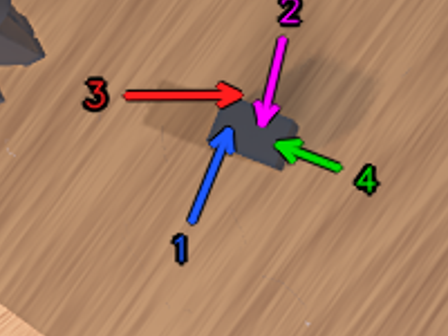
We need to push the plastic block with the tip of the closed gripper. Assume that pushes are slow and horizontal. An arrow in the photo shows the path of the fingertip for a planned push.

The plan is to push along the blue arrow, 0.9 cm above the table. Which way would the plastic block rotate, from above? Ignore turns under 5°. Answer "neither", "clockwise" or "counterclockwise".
clockwise
